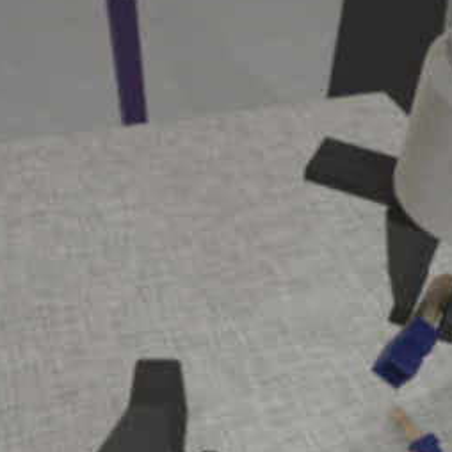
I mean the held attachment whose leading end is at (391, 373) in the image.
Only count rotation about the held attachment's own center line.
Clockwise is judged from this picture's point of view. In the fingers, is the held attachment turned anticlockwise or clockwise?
clockwise

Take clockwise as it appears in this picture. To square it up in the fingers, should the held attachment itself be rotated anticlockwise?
yes

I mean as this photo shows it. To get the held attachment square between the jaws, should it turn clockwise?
no

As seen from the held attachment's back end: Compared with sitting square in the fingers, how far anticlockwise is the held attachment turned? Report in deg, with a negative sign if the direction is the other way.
20
